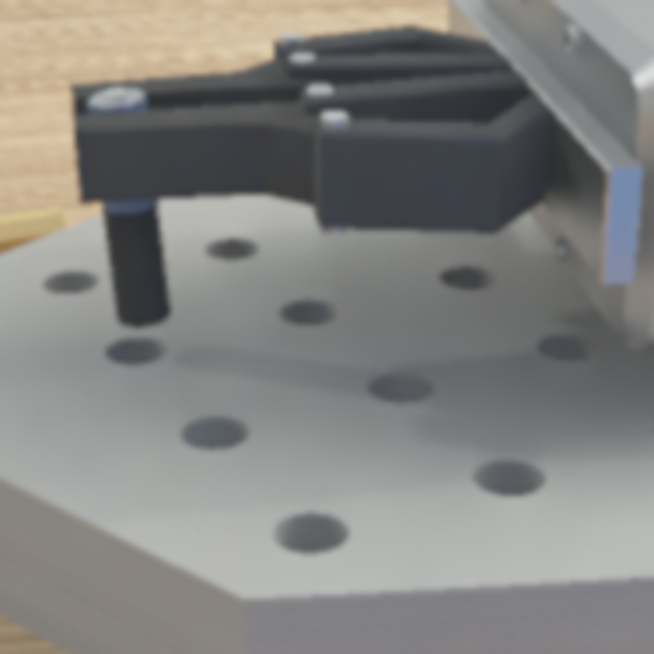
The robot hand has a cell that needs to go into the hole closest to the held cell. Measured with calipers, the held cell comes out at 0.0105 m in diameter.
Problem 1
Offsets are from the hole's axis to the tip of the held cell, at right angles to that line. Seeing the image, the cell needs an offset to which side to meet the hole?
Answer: The left
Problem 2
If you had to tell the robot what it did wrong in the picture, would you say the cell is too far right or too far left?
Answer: I'd say it's too far right.
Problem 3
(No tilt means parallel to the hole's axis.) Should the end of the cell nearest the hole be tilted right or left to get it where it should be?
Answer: left
